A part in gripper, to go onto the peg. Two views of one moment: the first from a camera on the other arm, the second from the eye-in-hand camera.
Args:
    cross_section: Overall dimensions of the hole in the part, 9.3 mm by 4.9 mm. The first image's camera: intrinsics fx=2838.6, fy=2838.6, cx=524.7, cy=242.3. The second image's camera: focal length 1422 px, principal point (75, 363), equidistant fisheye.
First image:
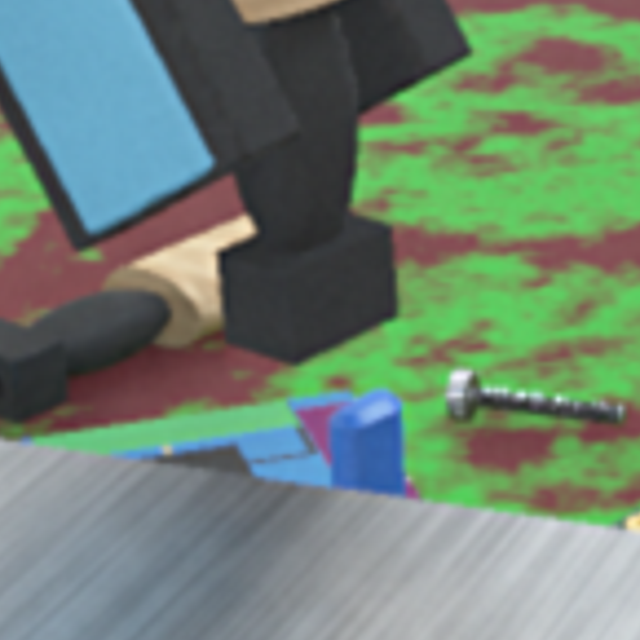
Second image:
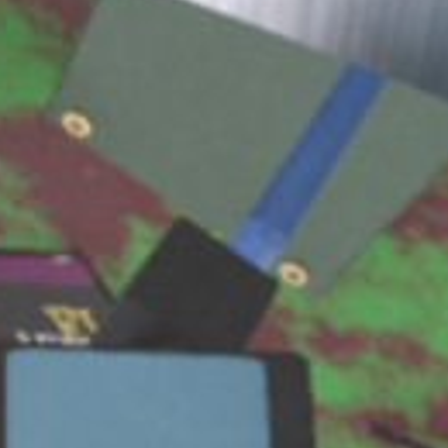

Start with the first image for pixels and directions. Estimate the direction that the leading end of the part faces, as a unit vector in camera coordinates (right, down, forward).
[0.07, 0.92, 0.37]
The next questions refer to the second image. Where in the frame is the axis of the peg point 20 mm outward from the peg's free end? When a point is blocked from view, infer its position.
(147, 413)
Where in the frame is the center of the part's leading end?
(200, 284)
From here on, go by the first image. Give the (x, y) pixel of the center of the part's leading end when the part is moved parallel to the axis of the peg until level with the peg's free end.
(319, 441)
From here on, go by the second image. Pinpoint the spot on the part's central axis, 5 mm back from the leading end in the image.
(174, 326)
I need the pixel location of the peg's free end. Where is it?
(250, 254)
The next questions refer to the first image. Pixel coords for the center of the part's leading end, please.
(313, 330)
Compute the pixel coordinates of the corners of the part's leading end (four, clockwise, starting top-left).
(221, 344), (330, 294), (403, 317), (295, 369)
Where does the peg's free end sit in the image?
(364, 402)
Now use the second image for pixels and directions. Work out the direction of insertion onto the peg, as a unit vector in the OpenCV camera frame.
[0.51, -0.74, 0.43]
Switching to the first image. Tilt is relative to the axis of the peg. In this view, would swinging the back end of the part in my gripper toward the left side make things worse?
Yes
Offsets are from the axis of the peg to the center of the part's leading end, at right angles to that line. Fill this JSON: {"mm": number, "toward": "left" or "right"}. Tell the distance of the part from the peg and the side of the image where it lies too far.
{"mm": 5, "toward": "left"}
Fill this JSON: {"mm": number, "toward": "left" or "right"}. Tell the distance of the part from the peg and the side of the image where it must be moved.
{"mm": 5, "toward": "right"}
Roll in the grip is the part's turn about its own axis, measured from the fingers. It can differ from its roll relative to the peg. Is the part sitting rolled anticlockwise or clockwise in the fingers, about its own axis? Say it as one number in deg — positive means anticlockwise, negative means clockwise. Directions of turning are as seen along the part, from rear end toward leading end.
-11
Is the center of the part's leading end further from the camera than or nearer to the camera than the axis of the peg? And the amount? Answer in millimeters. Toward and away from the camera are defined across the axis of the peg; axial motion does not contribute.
nearer, 9 mm
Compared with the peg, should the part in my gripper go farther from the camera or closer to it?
It should go farther from the camera.
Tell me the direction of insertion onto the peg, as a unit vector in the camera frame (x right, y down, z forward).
[0.02, 0.93, 0.36]
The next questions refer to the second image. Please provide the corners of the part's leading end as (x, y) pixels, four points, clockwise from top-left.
(182, 210), (284, 282), (216, 350), (123, 285)
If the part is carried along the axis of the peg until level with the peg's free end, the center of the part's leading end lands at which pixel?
(261, 190)
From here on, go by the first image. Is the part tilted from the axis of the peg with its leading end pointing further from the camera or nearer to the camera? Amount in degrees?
further, 1°
